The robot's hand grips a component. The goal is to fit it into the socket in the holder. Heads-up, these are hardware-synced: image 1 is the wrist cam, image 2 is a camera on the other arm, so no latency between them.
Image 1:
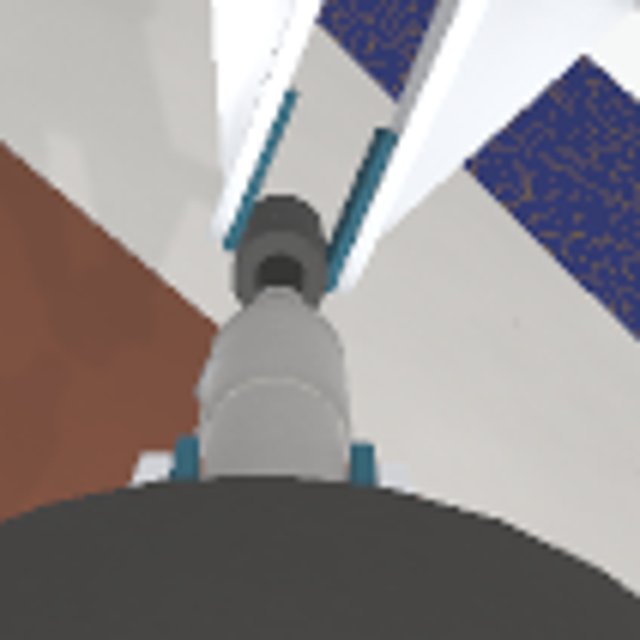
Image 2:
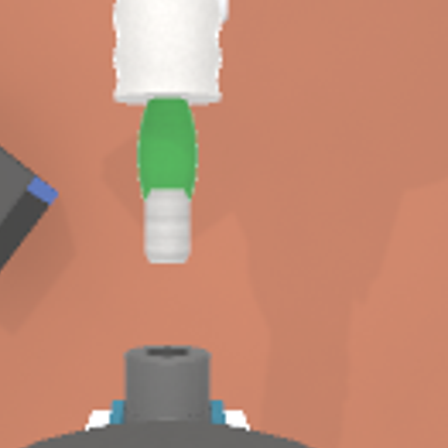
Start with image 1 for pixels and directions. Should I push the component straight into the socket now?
Yes. It's lined up and straight, so slide it straight in.
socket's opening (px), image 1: (279, 279)
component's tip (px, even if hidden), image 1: (279, 307)
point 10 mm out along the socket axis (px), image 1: (279, 300)
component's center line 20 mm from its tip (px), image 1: (277, 358)
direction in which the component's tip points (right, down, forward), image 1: [0.04, -0.33, 0.94]
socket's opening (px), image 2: (167, 352)
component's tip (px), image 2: (167, 262)
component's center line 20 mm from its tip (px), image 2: (167, 117)
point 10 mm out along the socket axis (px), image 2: (167, 283)
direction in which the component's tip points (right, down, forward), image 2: [0.00, 0.98, 0.21]
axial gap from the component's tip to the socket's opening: 13.1 mm
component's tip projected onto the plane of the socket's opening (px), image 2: (167, 352)
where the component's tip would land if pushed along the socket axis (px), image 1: (279, 279)
